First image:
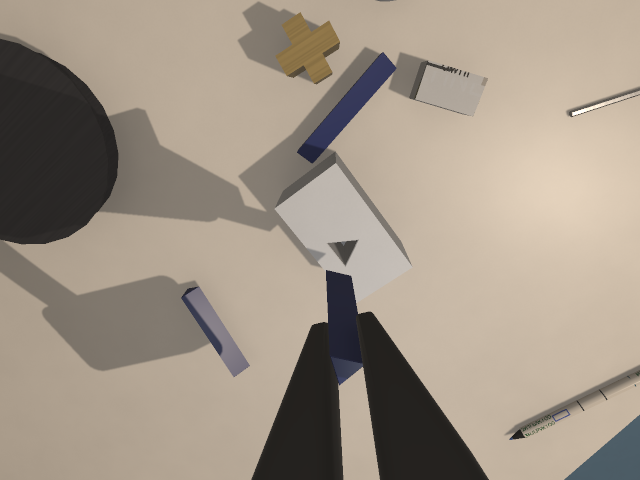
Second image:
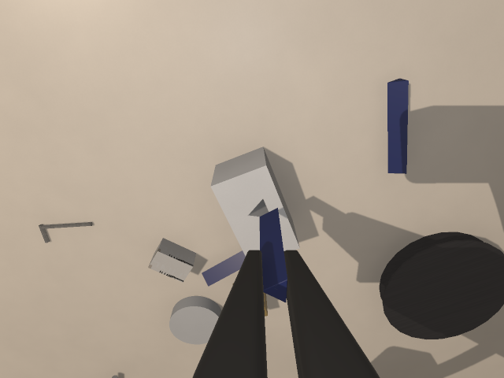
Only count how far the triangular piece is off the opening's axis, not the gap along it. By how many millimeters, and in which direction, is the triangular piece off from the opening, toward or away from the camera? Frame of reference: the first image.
7.2 mm away from the camera
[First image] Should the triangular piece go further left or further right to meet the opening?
right
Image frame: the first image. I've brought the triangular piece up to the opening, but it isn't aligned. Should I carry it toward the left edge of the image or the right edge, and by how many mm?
The right edge, 3.9 mm
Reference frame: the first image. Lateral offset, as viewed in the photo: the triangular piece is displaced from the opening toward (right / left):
Left
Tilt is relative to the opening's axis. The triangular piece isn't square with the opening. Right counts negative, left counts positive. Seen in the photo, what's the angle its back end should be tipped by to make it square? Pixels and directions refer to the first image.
2.0°
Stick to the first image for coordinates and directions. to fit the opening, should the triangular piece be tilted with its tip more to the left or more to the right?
right
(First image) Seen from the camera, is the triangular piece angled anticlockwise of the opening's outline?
No
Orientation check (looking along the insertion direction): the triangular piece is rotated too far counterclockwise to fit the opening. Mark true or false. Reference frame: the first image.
False
